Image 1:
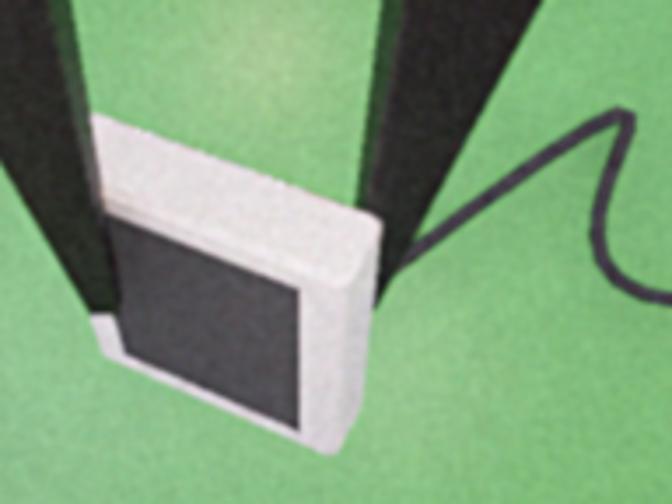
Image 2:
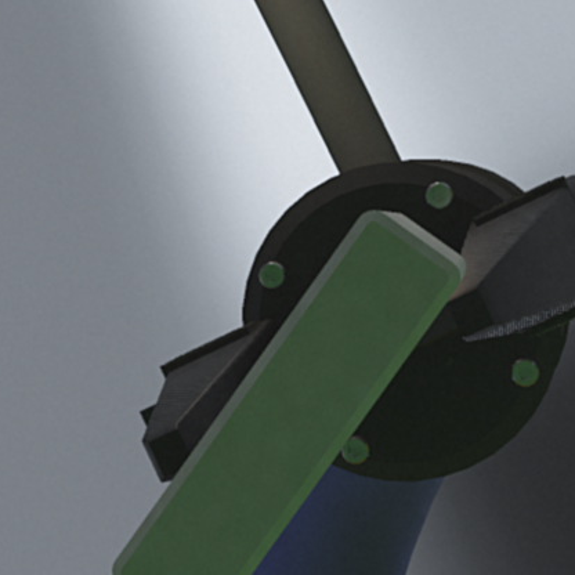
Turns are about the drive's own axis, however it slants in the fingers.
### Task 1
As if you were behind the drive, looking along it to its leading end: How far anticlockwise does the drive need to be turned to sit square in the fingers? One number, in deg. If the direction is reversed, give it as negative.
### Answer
29
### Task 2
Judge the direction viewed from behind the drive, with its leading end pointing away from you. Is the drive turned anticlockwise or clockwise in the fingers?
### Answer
Clockwise
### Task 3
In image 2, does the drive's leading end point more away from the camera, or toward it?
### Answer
Toward
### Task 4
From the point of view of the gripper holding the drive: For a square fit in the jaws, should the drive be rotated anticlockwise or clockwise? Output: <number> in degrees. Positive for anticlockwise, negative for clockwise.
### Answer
29
